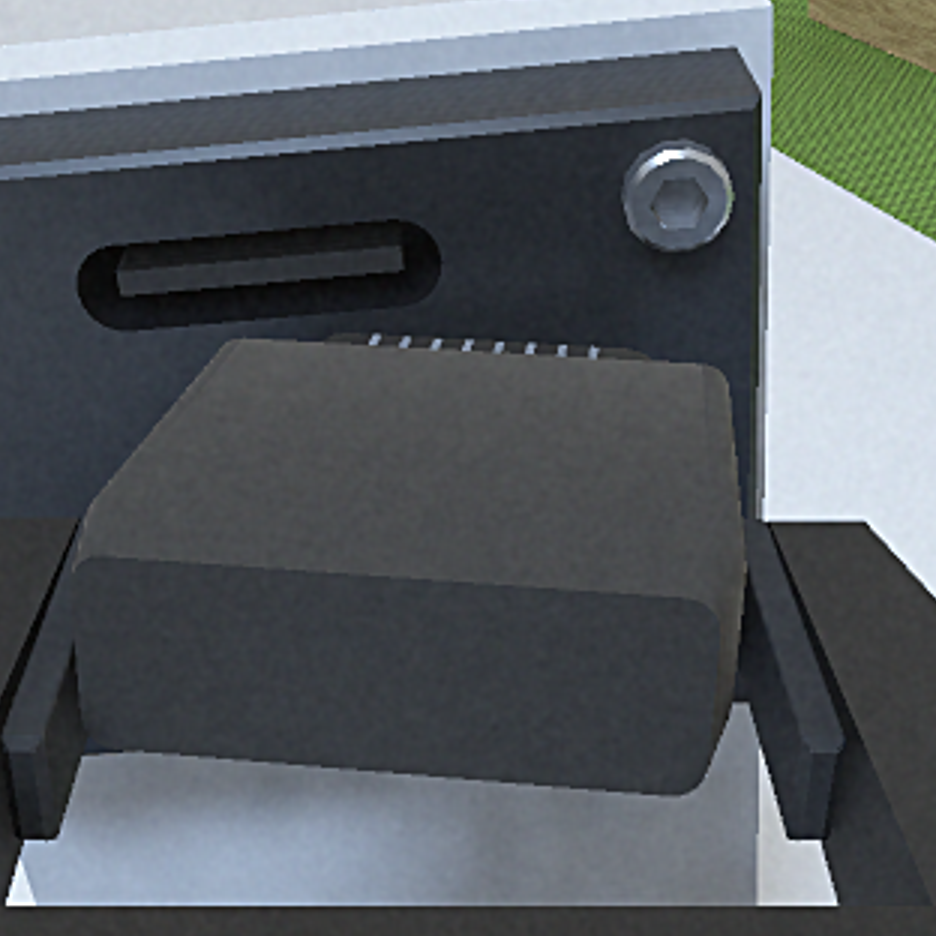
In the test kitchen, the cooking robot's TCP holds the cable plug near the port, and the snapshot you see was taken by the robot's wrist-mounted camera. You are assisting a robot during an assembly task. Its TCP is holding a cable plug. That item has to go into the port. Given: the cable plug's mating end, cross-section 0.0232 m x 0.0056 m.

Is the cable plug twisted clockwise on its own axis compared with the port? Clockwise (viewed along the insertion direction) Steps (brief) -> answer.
Across its tip, its midline runs from (310, 370) to (662, 391)
Matched to the port, that would run from (312, 387) to (663, 373)
So it's rolled about 6° clockwise
Answer: yes
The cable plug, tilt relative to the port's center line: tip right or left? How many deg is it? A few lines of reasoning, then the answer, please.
Tip at (484, 381)
30 mm back along its center line: (420, 578)
If it were straight, that would be at (504, 663)
The difference has a component of 91.5 px left
At about 20.49 px/mm, that's 91.5 / 20.49 = 4.5 mm
Its rear end leans asin(4.5 / 30) = 9° that way, so its tip points right
Answer: right, 9°
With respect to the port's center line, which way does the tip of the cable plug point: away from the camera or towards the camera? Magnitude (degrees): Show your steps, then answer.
Tip at (484, 381)
30 mm back along its center line: (420, 578)
If it were straight, that would be at (504, 663)
The difference has a component of 72.2 px towards the camera
At about 16.67 px/mm, that's 72.2 / 16.67 = 4.3 mm
Its rear end leans asin(4.3 / 30) = 8° that way, so its tip points away from the camera
Answer: away, 8°
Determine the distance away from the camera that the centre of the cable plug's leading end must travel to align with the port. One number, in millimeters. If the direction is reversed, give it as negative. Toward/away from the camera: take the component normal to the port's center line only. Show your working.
Tip at (484, 381), port at (258, 276)
Gap along the axis ≈ 3.4 mm
Pushed straight in, it lands at (483, 356)
Its miss has a component of 65.4 px away from the camera
Scale that way ≈ 13.91 px/mm
Offset = 65.4 / 13.91 = 4.7 mm
Answer: -4.7
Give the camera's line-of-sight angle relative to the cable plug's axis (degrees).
19°
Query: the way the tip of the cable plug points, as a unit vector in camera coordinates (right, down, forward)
[0.12, -0.41, 0.90]
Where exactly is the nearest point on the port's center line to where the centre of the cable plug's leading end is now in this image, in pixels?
(254, 299)
